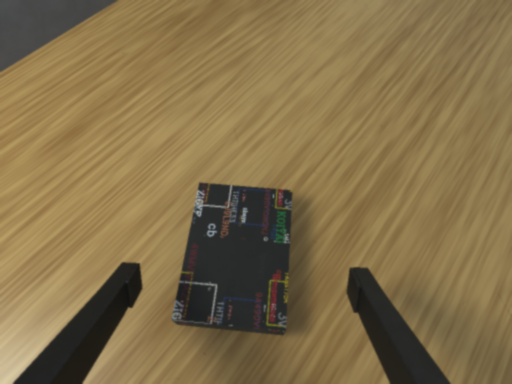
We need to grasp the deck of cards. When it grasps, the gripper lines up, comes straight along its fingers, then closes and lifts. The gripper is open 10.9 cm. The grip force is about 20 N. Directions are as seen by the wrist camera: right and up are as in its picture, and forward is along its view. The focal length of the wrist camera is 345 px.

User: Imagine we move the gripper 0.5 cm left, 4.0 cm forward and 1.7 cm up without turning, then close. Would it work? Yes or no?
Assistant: Yes
